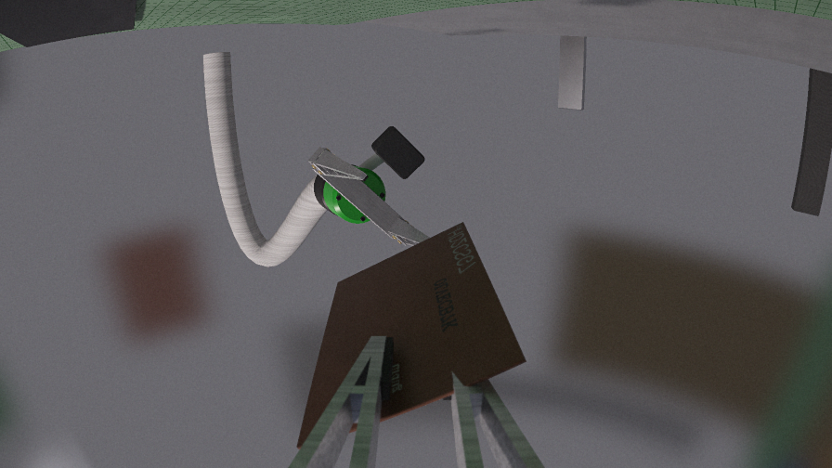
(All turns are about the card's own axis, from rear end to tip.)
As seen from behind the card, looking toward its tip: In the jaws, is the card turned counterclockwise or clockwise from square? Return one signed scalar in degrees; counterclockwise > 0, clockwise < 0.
27
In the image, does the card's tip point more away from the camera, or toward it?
away
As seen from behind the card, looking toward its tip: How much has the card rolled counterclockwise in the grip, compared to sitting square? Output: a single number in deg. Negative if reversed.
27
